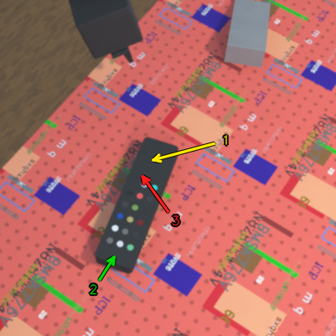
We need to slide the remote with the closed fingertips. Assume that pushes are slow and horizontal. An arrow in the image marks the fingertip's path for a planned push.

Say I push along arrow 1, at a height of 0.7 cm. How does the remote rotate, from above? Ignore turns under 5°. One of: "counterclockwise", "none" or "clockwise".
counterclockwise

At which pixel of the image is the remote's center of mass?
[138, 202]

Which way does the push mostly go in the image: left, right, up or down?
left

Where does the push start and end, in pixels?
From [214, 143] to [153, 159]
